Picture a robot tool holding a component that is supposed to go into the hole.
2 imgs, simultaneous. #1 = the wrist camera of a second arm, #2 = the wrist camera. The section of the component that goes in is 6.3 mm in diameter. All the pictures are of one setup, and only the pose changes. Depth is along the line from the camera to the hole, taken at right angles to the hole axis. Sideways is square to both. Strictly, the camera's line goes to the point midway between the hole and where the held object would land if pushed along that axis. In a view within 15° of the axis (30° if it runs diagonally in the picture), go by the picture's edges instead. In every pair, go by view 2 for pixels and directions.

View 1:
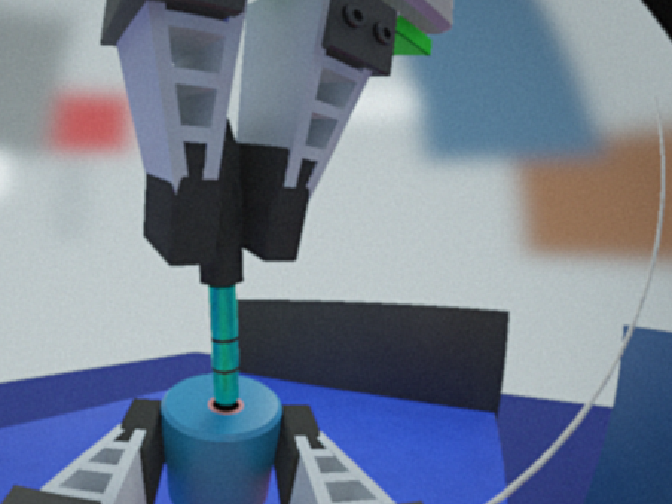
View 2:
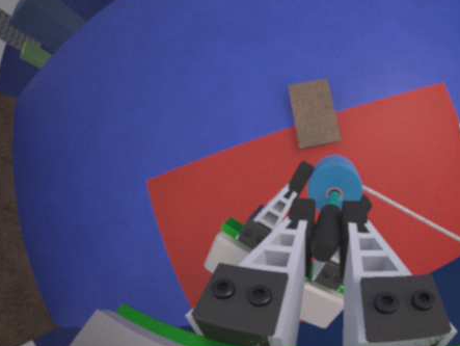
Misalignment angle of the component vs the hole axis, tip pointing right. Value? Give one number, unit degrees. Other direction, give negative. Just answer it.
+3

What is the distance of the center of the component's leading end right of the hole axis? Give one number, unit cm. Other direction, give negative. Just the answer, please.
0.00

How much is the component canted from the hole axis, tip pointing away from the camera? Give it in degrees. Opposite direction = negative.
+3

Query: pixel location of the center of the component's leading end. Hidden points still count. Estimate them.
[334, 196]

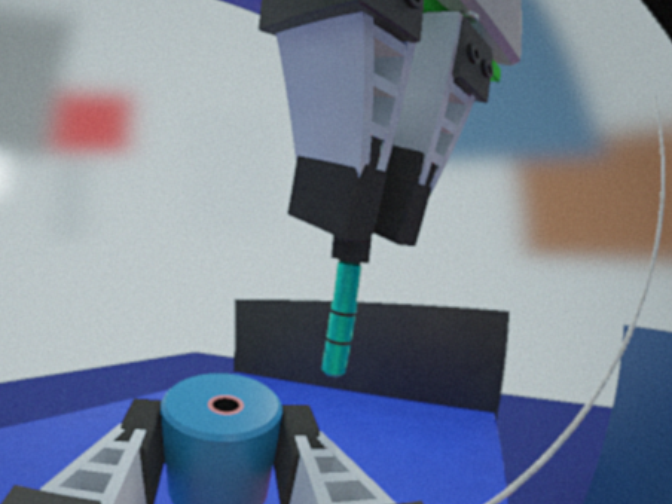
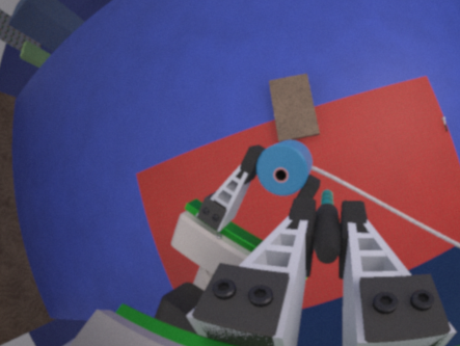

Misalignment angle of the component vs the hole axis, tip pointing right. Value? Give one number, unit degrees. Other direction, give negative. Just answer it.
-1

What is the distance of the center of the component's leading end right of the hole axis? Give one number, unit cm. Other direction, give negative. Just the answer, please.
+2.87

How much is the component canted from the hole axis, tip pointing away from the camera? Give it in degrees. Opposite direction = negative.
+2

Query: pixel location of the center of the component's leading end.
[327, 194]

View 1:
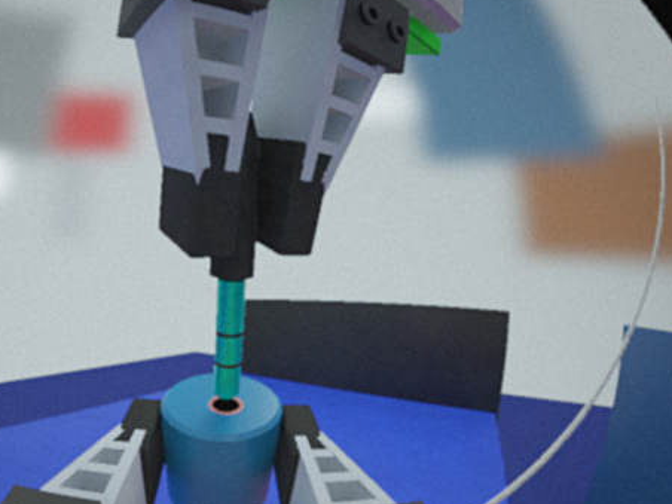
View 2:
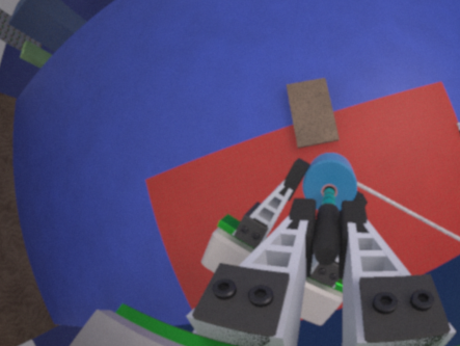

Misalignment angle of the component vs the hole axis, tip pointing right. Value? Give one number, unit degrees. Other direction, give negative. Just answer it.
0

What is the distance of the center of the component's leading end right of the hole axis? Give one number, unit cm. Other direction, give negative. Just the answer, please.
0.00

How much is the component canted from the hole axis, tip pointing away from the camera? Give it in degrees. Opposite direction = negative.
0

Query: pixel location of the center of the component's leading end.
[329, 193]

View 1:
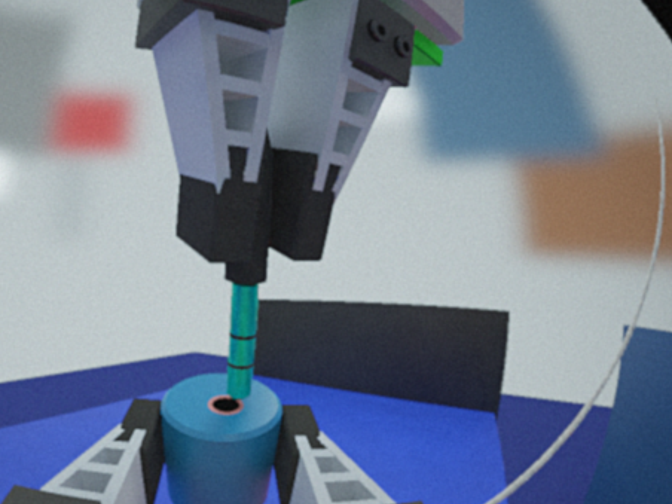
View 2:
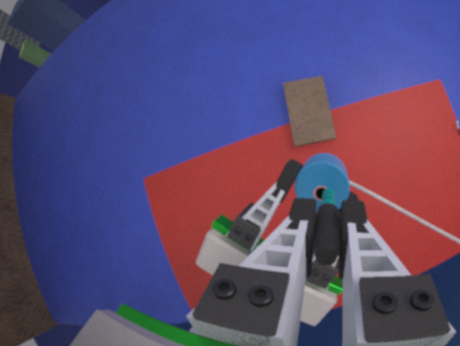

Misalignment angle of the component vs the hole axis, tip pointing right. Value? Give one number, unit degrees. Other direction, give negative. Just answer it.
0

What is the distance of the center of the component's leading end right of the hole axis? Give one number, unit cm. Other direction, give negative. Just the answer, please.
+0.39

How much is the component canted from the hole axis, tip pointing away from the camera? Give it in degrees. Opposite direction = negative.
+1

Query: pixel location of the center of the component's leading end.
[328, 193]
